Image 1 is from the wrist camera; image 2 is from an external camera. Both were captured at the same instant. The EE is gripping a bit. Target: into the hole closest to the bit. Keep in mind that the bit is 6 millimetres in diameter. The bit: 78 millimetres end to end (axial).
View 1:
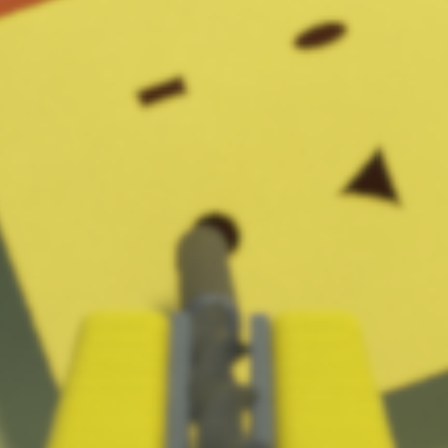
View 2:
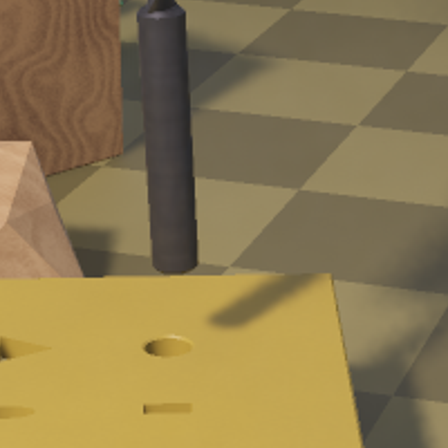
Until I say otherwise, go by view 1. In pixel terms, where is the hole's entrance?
(214, 239)
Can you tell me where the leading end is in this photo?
(200, 251)
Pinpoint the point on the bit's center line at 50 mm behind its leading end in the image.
(218, 370)
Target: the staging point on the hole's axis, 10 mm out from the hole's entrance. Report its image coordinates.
(214, 256)
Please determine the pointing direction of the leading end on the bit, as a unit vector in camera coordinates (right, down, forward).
[-0.04, -0.03, 1.00]
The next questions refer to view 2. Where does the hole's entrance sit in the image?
(168, 345)
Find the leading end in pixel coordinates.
(175, 267)
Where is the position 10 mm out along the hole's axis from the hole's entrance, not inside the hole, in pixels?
(166, 276)
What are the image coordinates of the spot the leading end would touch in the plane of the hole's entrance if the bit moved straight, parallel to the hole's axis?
(177, 350)
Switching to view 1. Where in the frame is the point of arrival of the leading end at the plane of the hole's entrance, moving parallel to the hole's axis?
(201, 231)
